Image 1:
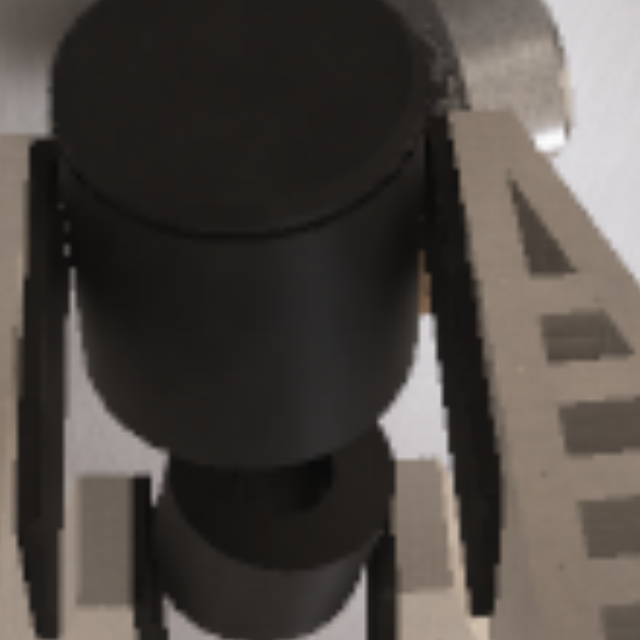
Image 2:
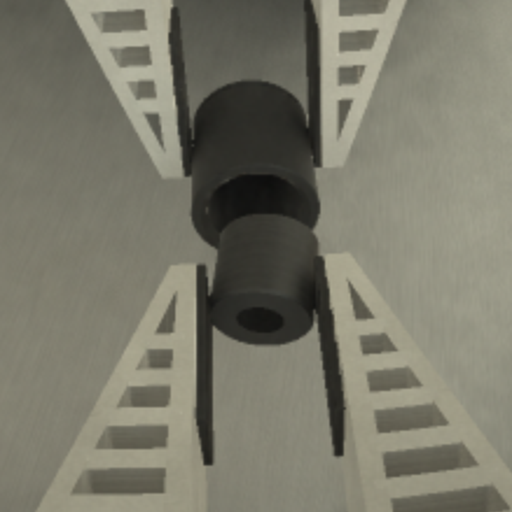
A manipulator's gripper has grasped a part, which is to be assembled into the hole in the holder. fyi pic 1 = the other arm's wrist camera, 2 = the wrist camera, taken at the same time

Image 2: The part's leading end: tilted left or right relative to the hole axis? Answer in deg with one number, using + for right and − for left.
9

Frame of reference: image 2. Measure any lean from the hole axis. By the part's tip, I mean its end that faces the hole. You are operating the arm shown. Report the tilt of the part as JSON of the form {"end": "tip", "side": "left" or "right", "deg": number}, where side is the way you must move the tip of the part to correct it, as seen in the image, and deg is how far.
{"end": "tip", "side": "left", "deg": 9}

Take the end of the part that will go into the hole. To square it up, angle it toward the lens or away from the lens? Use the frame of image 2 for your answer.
Away from the lens

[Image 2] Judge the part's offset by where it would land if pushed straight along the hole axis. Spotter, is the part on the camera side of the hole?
Yes

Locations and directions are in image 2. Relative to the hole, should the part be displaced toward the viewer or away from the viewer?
Away from the viewer

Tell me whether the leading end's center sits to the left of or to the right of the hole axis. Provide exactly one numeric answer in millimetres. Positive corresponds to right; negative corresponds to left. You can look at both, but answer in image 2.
2.2

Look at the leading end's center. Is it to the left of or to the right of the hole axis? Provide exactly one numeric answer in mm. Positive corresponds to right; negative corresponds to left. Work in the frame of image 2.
2.2
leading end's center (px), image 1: [282, 469]
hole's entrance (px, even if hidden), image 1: [250, 335]
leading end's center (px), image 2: [269, 245]
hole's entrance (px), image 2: [255, 214]
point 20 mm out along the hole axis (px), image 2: [260, 284]
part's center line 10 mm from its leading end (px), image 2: [264, 287]
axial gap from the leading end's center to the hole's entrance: 13.7 mm
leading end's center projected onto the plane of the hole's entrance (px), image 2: [265, 198]
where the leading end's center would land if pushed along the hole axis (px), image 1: [279, 375]

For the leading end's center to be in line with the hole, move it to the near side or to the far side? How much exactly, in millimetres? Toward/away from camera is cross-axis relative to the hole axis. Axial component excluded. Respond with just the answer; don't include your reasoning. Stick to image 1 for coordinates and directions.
4.1 mm to the far side

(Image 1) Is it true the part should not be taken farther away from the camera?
No

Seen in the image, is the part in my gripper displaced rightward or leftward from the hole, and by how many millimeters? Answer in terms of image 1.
Rightward, 2.2 mm

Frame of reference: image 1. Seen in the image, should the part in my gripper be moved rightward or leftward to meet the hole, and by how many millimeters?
Leftward, 2.2 mm

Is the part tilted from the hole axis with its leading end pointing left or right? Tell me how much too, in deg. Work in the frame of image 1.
9° right
